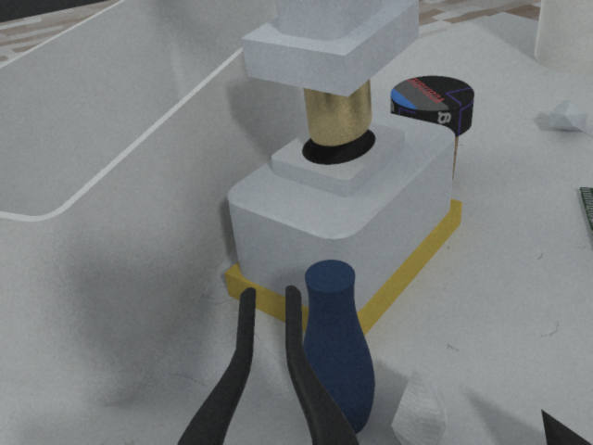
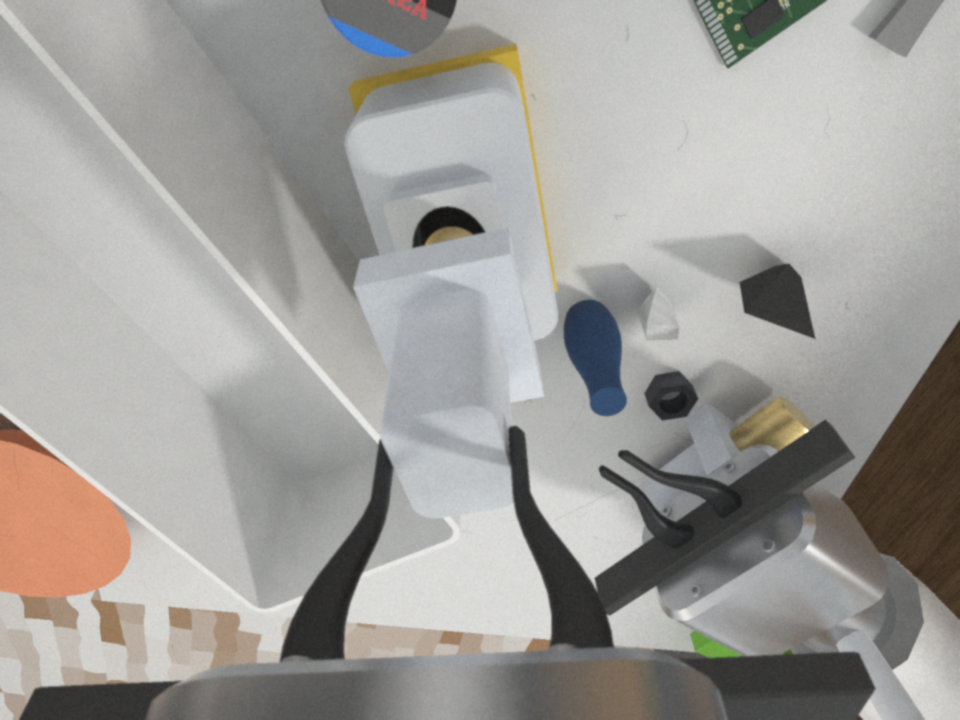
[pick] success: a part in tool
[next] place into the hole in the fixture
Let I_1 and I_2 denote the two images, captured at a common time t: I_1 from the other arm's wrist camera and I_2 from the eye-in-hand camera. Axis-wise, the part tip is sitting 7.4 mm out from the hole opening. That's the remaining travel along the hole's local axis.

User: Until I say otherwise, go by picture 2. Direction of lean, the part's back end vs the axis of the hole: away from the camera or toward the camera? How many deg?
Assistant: Away, 4 degrees
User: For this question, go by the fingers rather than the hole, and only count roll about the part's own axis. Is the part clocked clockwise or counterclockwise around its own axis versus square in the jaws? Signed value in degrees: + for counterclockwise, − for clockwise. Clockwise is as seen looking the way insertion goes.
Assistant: 10
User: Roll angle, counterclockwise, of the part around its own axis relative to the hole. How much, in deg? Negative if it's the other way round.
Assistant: 1
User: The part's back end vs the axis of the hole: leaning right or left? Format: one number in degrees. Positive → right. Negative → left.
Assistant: 1
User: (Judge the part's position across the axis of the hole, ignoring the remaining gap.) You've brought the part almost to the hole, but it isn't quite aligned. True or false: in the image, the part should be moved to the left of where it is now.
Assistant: True
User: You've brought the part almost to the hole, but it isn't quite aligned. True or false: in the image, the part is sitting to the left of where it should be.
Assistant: False
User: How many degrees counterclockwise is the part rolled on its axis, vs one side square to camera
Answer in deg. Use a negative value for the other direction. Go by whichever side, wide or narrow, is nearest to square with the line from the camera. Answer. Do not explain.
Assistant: 16
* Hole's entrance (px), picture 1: (339, 144)
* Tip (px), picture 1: (340, 127)
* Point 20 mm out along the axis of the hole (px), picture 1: (336, 93)
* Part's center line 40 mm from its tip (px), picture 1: (331, 18)
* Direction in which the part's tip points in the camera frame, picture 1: [0.12, 0.78, 0.61]
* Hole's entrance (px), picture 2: (452, 254)
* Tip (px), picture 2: (457, 265)
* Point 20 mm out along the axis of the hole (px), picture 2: (450, 285)
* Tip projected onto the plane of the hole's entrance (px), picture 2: (457, 254)
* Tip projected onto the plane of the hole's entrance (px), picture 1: (341, 145)
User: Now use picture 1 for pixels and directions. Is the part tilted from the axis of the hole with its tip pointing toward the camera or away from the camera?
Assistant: Away
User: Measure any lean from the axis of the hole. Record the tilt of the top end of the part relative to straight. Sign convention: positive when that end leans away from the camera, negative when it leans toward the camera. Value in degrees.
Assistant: -3°
